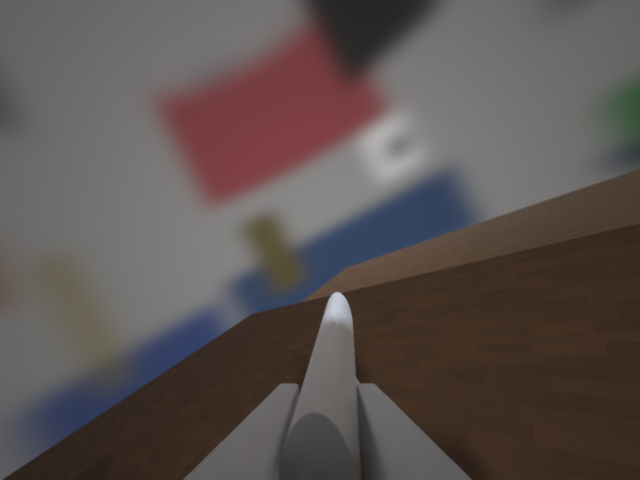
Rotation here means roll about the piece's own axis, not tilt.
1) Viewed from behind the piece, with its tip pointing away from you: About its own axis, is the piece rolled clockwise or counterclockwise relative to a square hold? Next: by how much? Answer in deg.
3° counterclockwise
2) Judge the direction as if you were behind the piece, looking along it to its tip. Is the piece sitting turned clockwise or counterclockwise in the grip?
counterclockwise
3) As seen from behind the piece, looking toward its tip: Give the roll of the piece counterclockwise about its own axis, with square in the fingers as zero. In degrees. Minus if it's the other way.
3
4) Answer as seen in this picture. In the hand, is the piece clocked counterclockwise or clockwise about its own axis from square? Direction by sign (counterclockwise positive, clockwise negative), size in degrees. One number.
3
